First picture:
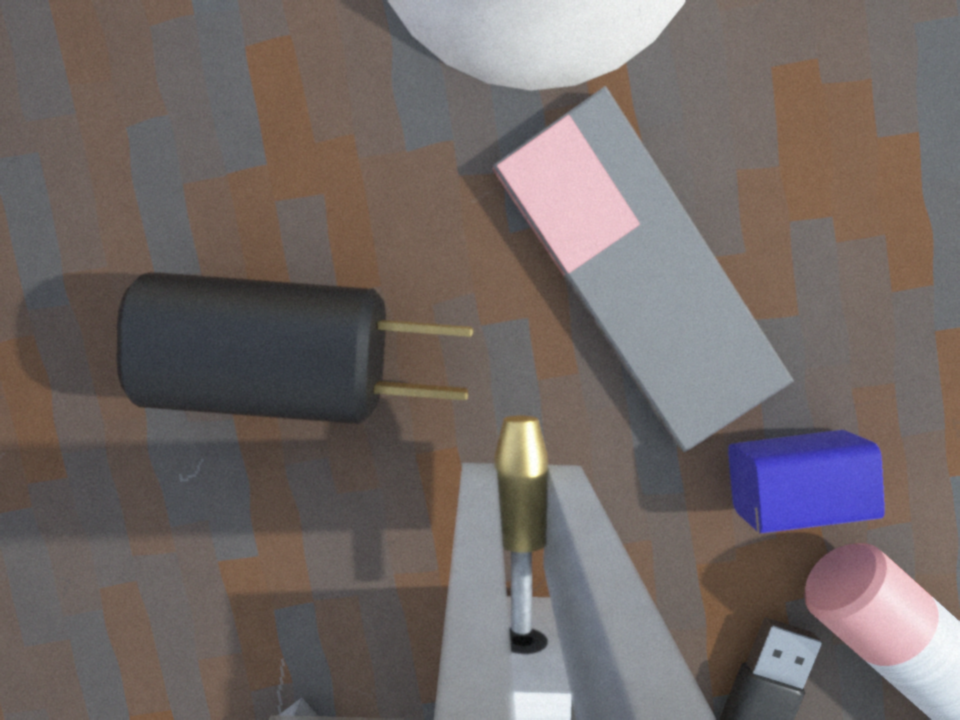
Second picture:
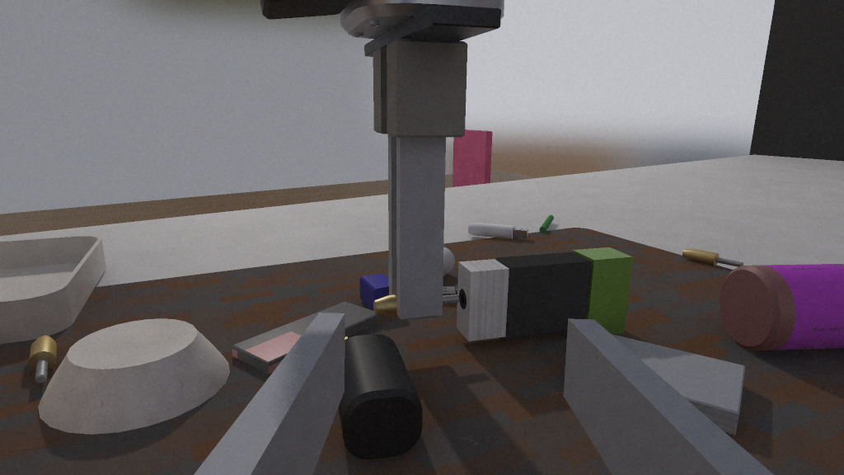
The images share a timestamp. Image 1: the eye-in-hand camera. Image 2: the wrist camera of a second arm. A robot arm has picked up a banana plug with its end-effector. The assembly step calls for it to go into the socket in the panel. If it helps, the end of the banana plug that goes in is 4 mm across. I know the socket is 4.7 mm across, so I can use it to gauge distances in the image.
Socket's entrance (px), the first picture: (522, 640)
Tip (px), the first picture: (521, 630)
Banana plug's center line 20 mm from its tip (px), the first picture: (521, 531)
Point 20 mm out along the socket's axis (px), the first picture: (525, 541)
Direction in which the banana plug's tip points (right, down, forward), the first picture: [0.01, 0.99, 0.13]
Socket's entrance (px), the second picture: (462, 299)
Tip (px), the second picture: (458, 298)
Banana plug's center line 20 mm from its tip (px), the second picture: (419, 302)
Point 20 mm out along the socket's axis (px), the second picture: (423, 302)
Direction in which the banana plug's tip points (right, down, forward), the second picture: [0.95, -0.06, 0.31]
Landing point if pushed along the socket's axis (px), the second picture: (462, 297)
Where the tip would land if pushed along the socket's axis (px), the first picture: (521, 642)
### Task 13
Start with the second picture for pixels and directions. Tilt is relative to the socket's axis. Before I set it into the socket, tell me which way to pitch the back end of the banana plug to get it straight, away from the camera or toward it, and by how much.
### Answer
Away from the camera by 1.9°
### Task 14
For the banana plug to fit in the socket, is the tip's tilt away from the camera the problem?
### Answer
Yes
